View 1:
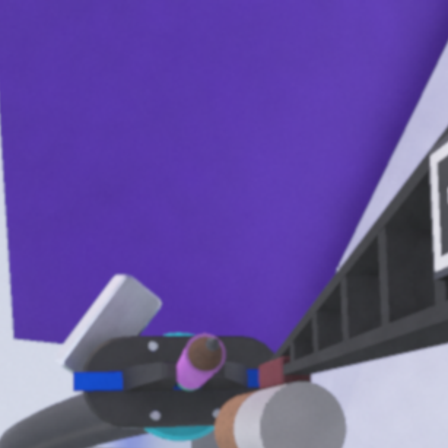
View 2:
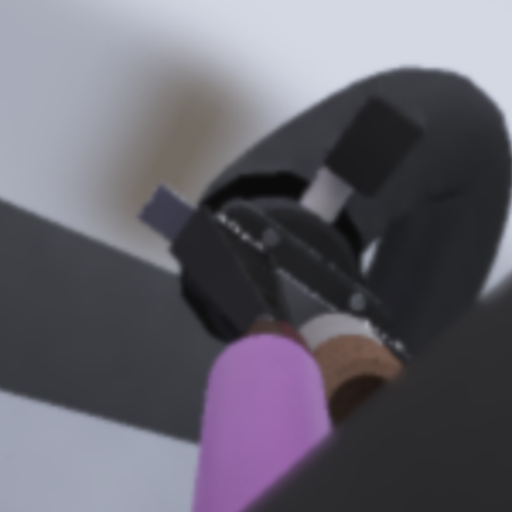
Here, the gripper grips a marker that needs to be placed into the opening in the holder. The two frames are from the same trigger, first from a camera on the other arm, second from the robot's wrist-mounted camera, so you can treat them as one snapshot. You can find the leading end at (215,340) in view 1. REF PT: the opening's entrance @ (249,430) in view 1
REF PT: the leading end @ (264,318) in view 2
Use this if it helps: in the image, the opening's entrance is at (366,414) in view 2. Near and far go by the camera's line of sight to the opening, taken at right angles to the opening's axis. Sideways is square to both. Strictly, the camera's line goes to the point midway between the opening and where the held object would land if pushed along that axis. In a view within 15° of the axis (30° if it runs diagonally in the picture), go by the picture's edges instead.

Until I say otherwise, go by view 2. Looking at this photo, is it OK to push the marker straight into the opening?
Not yet. Swing the marker's tail end 6° right and 3° toward the camera, pivoting on its leading end. Shift the marker 8.3 mm right and 28.9 mm away from the camera. Then slide it straight in.
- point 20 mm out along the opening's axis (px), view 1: (232,430)
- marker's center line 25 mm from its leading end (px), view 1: (207,350)
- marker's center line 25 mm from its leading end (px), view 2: (265,368)
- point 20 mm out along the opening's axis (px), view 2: (386,448)
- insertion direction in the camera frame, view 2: [-0.10, -0.27, 0.96]
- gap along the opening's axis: 16.5 mm
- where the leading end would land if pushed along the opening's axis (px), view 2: (257,300)
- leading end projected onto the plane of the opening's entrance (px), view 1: (228,332)
